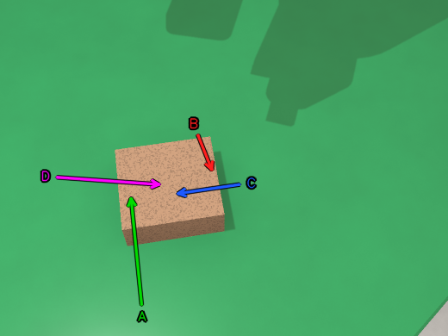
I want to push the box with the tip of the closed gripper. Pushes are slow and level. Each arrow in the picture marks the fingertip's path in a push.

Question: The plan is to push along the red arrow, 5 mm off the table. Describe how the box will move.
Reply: It slides, and turns clockwise by about 30° (seen from above).
